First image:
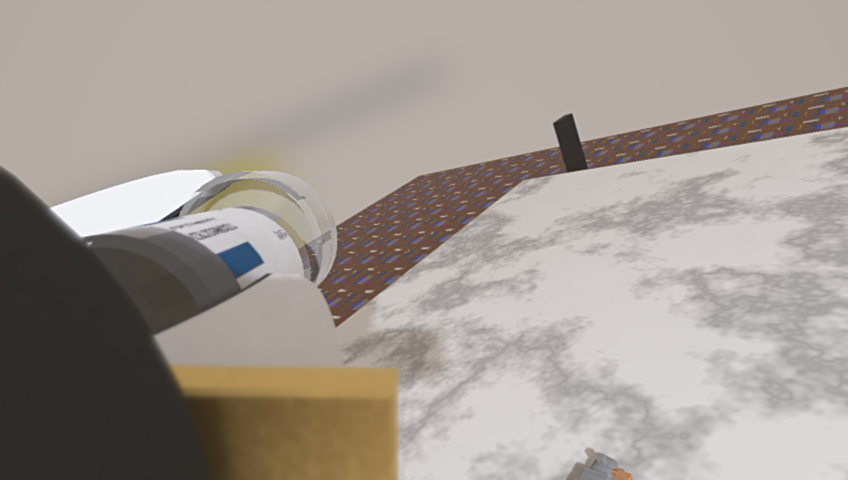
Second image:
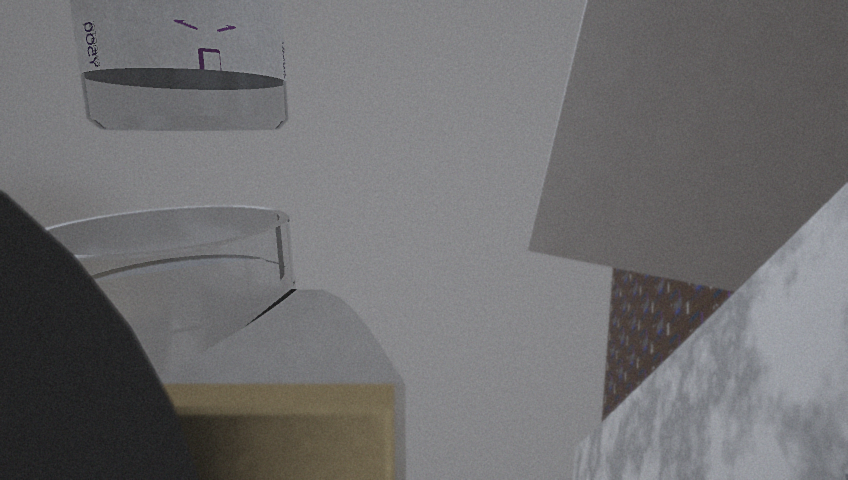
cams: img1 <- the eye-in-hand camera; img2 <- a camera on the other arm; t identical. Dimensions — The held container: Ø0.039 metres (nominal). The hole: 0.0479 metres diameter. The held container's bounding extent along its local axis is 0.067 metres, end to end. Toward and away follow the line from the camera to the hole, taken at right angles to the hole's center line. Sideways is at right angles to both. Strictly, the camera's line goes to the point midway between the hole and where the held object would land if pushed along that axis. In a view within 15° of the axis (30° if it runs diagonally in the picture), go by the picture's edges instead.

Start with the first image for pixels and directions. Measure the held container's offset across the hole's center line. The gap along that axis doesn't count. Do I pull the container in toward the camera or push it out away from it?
Push it out away from the camera, 6.3 mm.
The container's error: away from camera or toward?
Toward the camera.
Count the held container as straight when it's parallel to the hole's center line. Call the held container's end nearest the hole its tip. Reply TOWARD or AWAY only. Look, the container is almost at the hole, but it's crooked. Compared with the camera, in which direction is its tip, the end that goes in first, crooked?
AWAY
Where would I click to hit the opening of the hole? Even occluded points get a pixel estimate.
(247, 248)
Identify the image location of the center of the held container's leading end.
(249, 268)
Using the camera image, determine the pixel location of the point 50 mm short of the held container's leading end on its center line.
(162, 317)
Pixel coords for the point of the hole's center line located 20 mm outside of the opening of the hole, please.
(221, 259)
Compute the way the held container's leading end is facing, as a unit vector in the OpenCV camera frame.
[0.01, -0.14, 0.99]
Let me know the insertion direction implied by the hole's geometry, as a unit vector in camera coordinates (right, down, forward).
[0.05, -0.15, 0.99]
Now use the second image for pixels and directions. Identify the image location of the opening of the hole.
(164, 225)
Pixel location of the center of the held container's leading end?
(196, 129)
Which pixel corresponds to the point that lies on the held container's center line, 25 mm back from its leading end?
(183, 4)
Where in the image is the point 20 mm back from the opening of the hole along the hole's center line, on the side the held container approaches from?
(149, 130)
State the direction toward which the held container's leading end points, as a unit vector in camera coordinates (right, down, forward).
[0.01, 0.98, 0.20]
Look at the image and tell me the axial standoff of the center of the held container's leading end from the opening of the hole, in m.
0.0199 m
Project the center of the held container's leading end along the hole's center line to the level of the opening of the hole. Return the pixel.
(207, 219)
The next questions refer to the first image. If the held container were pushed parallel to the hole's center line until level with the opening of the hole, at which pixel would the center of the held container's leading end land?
(271, 256)
